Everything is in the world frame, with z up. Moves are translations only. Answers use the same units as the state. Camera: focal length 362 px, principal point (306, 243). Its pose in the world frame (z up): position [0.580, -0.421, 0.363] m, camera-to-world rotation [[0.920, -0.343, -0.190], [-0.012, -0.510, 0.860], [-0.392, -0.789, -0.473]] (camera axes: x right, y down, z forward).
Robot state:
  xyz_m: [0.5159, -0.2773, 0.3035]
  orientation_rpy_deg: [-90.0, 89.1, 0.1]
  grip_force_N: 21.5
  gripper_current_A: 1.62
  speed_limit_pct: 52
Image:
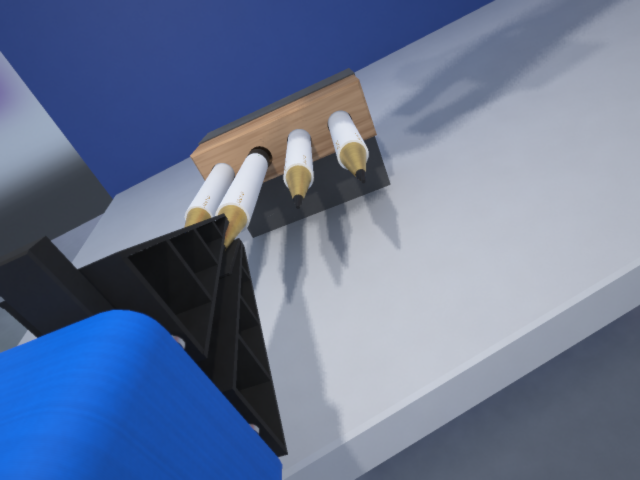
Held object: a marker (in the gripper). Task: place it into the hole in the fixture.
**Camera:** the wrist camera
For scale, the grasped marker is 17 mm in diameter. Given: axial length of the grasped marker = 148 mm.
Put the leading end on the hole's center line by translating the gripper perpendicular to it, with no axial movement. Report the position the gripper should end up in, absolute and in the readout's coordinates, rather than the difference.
[0.5174, -0.2773, 0.3036]
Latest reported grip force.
21.5 N
